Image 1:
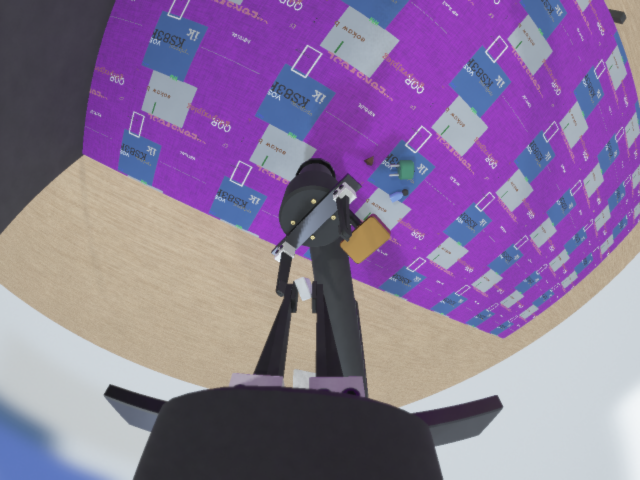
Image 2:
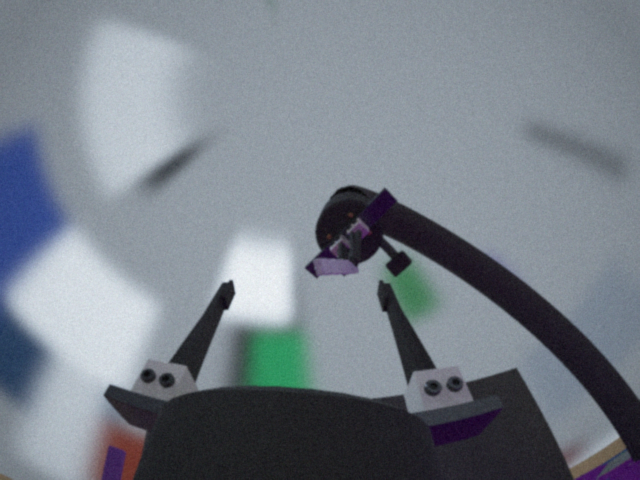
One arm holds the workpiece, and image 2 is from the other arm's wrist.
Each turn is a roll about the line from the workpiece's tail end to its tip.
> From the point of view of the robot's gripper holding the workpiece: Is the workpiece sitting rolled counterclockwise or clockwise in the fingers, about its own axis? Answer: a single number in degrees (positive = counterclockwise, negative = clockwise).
21.8
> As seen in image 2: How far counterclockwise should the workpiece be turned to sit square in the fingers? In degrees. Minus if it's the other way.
21.8
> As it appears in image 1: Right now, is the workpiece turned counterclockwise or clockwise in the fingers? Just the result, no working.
Counterclockwise
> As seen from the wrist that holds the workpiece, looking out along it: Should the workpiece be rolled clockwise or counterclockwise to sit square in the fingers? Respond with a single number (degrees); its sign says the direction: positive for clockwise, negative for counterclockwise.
21.8
